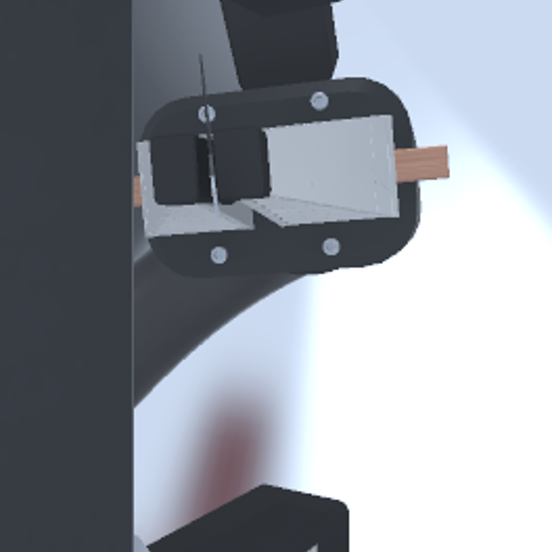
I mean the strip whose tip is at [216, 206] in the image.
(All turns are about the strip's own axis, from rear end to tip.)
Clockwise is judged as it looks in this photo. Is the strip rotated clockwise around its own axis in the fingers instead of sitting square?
Yes
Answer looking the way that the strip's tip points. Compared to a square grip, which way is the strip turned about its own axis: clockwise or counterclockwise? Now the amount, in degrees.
Counterclockwise, 14.0°
